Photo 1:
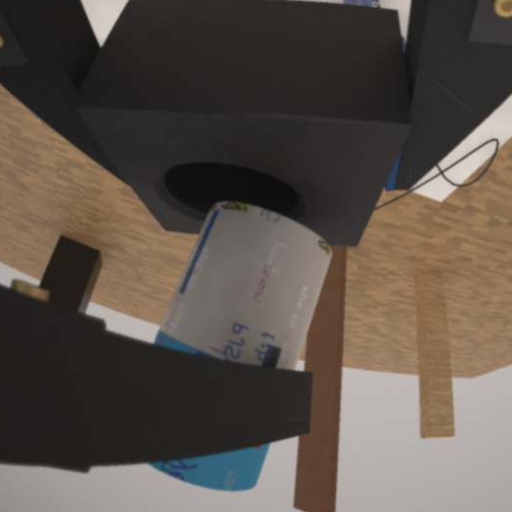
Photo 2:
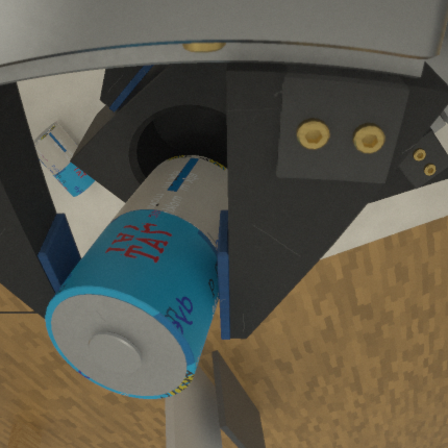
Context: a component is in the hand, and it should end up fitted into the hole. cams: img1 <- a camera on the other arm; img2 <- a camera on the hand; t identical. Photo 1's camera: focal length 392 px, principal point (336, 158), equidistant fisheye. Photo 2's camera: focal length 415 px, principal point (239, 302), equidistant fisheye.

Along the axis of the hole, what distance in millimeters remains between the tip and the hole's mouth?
4.6 mm
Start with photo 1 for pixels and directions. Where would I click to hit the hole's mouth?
(229, 201)
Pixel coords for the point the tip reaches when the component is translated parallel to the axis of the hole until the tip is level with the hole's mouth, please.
(272, 217)
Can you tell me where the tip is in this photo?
(270, 233)
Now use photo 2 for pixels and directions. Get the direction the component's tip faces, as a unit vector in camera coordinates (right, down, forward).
[0.18, -0.66, 0.73]
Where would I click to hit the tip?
(194, 203)
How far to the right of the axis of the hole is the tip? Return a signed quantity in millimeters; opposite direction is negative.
3.1
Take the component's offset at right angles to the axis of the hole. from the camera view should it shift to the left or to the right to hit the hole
to the left
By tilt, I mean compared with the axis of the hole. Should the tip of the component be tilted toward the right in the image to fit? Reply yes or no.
no
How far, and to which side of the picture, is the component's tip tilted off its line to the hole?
12° to the right
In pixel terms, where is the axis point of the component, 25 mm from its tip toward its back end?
(169, 249)
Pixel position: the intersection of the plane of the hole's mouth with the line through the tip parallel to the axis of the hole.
(196, 194)
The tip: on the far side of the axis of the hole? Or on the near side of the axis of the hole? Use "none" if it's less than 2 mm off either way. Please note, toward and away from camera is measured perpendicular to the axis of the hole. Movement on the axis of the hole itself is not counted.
far side
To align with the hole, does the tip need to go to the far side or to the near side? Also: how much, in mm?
12.6 mm to the near side
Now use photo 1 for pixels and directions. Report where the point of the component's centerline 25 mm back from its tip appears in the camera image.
(235, 325)
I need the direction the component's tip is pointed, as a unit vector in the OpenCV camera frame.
[0.28, -0.81, 0.51]
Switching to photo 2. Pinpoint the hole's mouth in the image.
(191, 161)
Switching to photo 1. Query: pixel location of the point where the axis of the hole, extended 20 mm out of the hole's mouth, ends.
(217, 281)
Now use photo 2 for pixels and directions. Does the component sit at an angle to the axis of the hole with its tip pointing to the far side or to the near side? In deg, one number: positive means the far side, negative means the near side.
9
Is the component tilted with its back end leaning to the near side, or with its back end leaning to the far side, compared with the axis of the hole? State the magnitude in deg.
9° to the near side
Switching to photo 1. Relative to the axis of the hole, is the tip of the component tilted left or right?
right
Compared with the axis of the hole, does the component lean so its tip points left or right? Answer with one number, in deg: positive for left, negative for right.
-15
